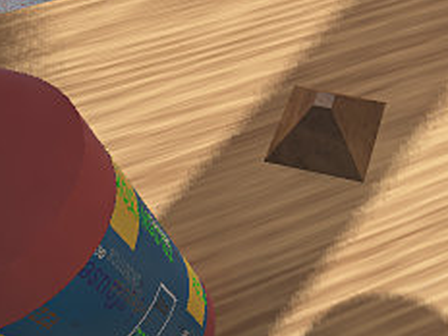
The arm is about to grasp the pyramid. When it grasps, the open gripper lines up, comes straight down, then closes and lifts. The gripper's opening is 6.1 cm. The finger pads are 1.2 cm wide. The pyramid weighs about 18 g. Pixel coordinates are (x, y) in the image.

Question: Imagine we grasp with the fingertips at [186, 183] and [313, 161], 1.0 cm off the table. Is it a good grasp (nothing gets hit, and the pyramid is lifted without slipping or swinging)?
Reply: No.
